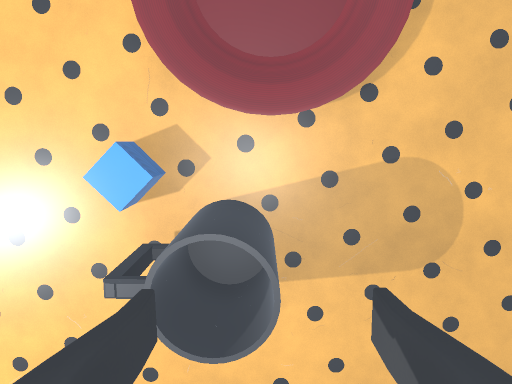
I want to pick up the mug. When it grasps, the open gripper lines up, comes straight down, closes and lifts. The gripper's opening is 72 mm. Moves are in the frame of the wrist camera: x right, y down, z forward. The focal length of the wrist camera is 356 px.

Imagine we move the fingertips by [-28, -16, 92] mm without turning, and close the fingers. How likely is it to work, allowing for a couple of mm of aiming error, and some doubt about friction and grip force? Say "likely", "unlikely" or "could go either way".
could go either way

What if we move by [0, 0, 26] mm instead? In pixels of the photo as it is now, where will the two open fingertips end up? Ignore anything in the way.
[174, 293] and [351, 292]

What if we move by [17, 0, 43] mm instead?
[219, 283] and [378, 282]

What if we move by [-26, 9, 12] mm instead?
[95, 328] and [290, 328]

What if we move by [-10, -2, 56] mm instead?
[167, 272] and [313, 271]
